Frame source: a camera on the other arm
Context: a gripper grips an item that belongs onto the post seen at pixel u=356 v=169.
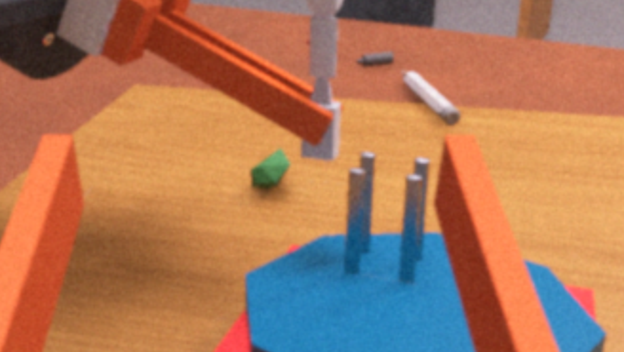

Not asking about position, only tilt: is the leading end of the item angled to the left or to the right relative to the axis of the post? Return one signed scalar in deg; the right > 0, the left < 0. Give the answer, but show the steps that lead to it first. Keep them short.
Leading end at [319, 156]
50 mm back along its center line: [324, 11]
If it were straight, that would be at [324, 11]
The difference has a component of 0.0 px to the left
At about 3.06 px/mm, that's 0.0 / 3.06 = 0.0 mm
Its back end leans asin(0.0 / 50) = 0° that way
Answer: 0

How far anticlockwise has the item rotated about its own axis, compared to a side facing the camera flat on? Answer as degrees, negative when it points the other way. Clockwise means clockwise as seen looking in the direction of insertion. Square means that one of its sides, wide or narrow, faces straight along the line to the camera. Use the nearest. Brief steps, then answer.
Across its leading end, its midline runs from [303, 154] to [335, 158]
Square to the camera, that would run from [303, 155] to [336, 156]
So it's rolled about 16° clockwise
Answer: -16

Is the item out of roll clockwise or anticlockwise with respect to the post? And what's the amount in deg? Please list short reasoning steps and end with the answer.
Across its leading end, its midline runs from [303, 154] to [335, 158]
Matched to the post, that would run from [303, 154] to [336, 157]
So it's rolled about 1° clockwise
Answer: 1° clockwise

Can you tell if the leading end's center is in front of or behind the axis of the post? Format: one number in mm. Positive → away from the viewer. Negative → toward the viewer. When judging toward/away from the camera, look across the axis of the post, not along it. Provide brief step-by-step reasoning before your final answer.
Leading end at [319, 156], post at [356, 169]
Gap along the axis ≈ 0.2 mm
Pushed straight on, it lands at [319, 156]
Its miss has a component of 11.2 px away from the viewer
Scale that way ≈ 0.95 px/mm
Offset = 11.2 / 0.95 = 11.8 mm
Answer: 11.8
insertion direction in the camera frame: [0.00, 0.94, 0.35]
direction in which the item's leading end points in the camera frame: [0.00, 0.94, 0.35]
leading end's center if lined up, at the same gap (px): [356, 168]
